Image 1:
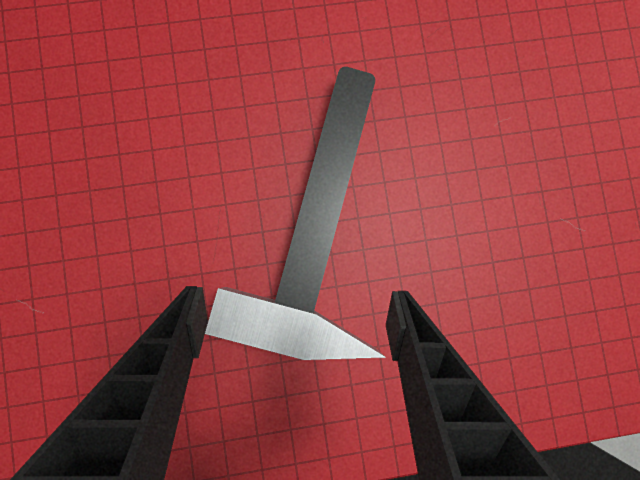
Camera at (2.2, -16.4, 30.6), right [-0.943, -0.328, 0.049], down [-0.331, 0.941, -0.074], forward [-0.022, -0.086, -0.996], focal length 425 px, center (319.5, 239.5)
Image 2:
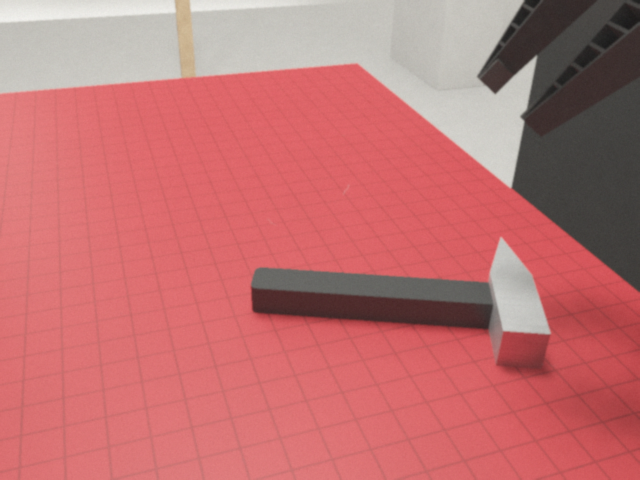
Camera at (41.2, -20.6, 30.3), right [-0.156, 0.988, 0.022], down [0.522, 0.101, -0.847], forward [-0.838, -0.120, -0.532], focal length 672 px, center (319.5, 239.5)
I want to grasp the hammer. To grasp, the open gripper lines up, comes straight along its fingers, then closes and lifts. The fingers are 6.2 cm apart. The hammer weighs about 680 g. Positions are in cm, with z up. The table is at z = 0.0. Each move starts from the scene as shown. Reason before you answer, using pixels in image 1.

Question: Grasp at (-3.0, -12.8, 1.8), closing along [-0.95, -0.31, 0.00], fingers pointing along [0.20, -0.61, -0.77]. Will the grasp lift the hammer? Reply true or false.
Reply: Open fingertips: (307, 346) and (399, 347)
Their height above the table: 1.8 cm
Way in: a finger hits the hammer at (304, 359).
Answer: false

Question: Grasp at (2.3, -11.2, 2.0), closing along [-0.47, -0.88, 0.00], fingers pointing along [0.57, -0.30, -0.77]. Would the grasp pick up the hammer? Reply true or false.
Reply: Open fingertips: (235, 376) and (305, 311)
Their height above the table: 2.0 cm
Way in: a finger hits the hammer at (327, 332).
Answer: false
